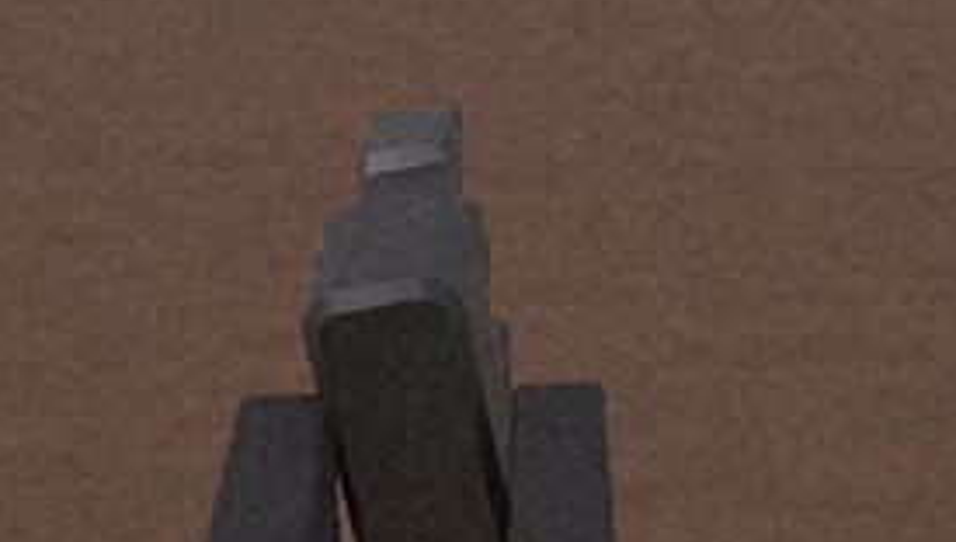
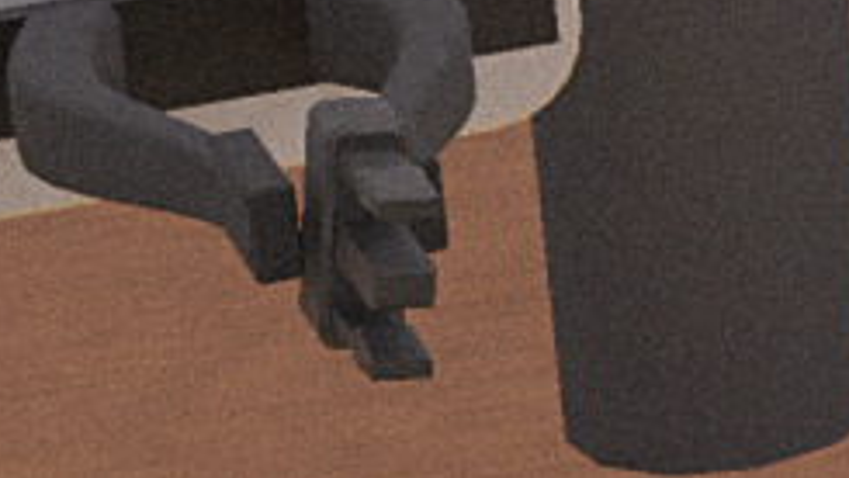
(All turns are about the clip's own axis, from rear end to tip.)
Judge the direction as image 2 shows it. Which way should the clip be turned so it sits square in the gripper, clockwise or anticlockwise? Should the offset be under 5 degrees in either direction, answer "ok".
Anticlockwise
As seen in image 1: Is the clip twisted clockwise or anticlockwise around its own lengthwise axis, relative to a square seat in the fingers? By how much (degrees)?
Anticlockwise, 9 degrees
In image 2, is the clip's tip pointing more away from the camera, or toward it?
Toward
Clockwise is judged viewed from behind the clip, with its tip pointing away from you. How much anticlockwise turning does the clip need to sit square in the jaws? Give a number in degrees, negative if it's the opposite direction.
-9
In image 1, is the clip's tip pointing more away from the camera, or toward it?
Away
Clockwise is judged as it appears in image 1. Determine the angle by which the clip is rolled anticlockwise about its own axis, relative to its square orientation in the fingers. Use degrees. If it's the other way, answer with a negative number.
9
